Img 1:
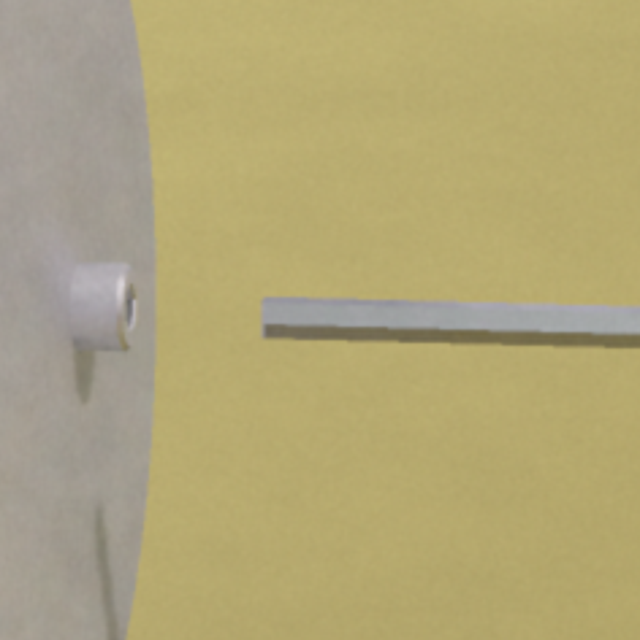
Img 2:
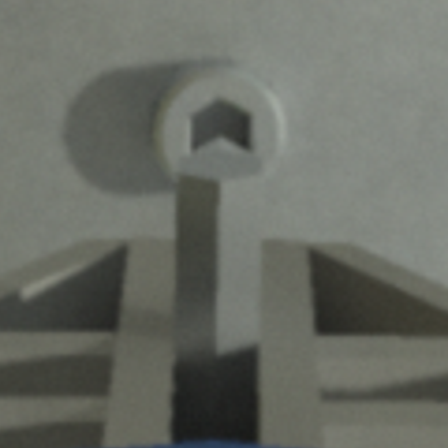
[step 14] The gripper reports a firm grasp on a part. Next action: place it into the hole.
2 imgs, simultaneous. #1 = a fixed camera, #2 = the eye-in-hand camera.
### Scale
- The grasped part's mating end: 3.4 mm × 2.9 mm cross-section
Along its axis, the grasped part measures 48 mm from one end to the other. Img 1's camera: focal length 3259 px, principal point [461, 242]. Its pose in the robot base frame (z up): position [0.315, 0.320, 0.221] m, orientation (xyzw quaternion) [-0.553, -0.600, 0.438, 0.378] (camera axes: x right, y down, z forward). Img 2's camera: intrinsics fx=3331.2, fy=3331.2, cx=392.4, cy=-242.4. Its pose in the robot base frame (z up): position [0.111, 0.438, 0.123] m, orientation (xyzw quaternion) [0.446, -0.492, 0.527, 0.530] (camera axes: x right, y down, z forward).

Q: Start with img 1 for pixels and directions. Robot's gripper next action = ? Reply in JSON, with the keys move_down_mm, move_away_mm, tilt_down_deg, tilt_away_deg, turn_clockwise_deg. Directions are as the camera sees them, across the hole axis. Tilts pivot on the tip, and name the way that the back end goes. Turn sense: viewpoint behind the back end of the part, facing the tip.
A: {"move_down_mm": -0.7, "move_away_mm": -0.2, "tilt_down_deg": -1, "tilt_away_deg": -10, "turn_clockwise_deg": -3}
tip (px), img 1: [261, 317]
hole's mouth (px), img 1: [130, 307]
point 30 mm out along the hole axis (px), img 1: [516, 310]
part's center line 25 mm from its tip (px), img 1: [584, 326]
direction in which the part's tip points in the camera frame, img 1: [-1.00, -0.03, -0.07]
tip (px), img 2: [220, 168]
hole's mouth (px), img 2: [220, 134]
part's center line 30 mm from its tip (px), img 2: [214, 418]
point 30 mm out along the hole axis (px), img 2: [268, 245]
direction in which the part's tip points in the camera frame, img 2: [-0.04, -0.21, 0.98]
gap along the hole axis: 10.2 mm
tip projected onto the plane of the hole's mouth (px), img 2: [206, 134]
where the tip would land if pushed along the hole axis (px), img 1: [131, 316]
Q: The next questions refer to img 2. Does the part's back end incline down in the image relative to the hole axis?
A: yes
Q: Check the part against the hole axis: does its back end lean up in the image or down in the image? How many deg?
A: down, 9°
